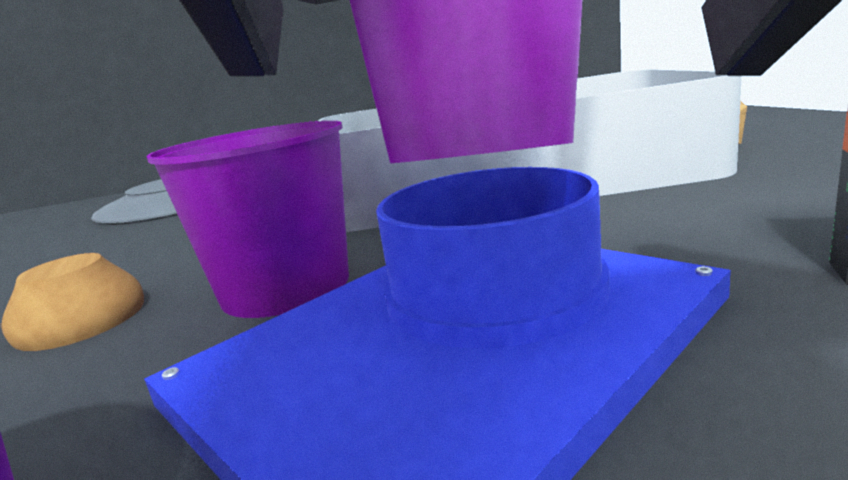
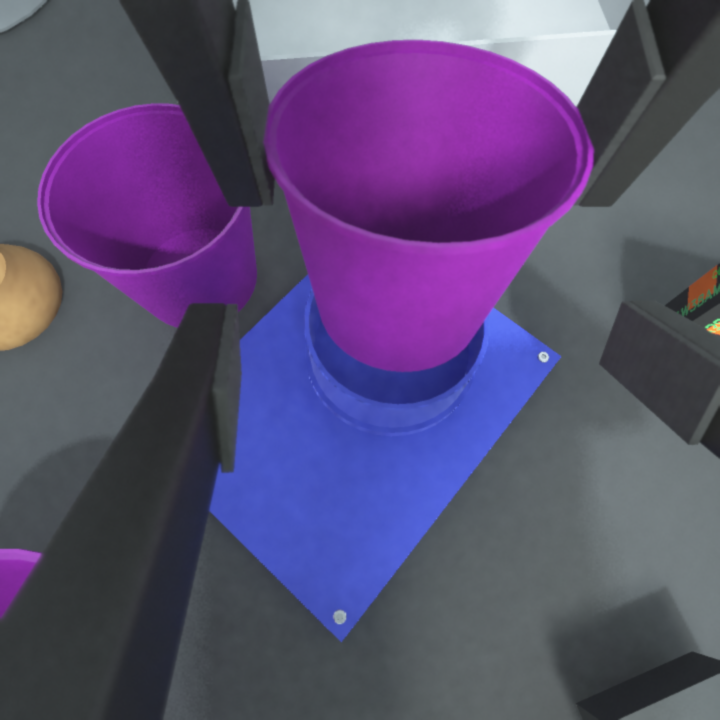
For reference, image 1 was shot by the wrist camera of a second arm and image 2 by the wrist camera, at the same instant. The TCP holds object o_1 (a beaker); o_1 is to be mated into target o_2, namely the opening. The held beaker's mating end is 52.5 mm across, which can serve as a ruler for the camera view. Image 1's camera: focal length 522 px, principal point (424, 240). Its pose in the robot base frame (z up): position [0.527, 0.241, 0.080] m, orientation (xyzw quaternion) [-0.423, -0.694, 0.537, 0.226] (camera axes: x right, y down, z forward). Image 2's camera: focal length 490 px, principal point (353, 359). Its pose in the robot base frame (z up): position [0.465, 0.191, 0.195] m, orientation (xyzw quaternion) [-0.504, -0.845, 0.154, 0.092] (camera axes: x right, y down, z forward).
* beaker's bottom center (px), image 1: (479, 153)
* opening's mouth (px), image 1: (484, 192)
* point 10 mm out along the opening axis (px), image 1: (480, 159)
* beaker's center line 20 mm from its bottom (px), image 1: (473, 82)
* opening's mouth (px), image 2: (396, 319)
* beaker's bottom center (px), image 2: (399, 301)
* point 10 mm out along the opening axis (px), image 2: (399, 306)
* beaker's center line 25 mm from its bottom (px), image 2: (407, 247)
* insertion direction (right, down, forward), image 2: [0.00, 0.35, 0.94]
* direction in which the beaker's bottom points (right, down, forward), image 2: [-0.01, 0.51, 0.86]
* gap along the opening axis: 11.5 mm
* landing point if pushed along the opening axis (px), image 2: (396, 316)
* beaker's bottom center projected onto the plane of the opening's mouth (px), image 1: (483, 191)
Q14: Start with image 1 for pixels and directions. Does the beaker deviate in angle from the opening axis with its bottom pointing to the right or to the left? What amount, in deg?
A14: left, 1 degree
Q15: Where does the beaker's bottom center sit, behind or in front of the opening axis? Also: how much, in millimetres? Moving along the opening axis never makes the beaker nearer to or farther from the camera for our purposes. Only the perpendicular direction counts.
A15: behind, 1.0 mm
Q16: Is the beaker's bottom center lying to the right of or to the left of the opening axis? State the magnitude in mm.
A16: 0.0 mm
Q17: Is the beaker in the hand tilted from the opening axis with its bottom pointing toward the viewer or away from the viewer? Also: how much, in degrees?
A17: toward, 10 degrees
